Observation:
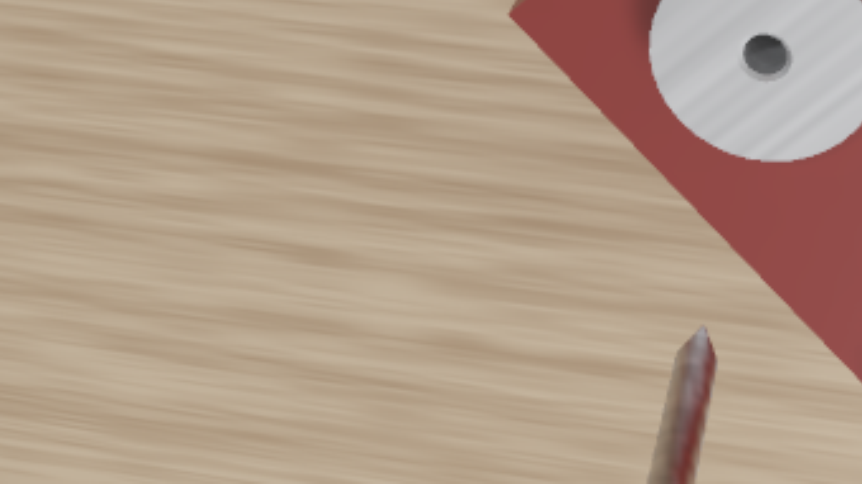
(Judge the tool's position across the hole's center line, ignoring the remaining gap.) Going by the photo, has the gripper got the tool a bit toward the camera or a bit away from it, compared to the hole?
A bit away from the camera, 3.0 mm.

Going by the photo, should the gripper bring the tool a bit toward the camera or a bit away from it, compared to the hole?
A bit toward the camera, 3.0 mm.

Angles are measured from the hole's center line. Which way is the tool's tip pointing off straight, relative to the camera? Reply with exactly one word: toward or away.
away

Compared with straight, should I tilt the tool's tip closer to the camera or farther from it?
Closer to the camera.

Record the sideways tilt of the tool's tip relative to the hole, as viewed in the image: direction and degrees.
Left, 2°

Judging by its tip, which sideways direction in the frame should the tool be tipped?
Right

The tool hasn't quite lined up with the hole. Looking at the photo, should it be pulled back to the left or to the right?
It should be pulled back to the left.

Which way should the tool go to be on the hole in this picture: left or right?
left
